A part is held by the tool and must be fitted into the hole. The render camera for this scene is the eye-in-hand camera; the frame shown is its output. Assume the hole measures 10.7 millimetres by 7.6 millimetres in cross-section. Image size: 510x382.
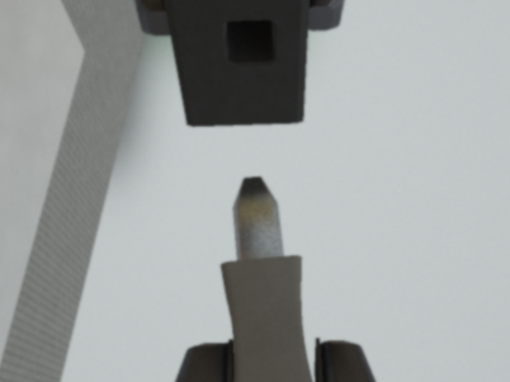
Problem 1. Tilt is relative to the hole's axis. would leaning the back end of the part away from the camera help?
no

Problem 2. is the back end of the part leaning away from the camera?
yes

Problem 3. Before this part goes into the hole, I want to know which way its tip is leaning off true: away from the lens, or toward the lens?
Toward the lens

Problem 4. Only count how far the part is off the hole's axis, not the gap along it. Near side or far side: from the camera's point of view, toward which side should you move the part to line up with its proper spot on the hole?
Near side

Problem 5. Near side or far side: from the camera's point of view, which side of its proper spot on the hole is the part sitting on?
Far side

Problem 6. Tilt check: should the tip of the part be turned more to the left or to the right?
right

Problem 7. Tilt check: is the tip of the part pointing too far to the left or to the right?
left

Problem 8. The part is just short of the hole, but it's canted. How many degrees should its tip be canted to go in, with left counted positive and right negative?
-4°
